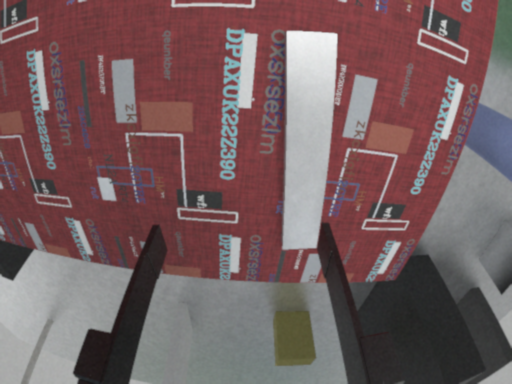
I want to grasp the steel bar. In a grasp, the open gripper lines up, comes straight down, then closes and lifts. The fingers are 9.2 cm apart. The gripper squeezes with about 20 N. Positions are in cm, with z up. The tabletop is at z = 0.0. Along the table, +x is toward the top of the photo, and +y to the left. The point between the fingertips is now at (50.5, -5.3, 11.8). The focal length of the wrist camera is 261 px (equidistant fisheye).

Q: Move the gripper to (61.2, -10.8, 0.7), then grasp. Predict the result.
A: It swings in the fingers, since they grip too far from its center of mass.
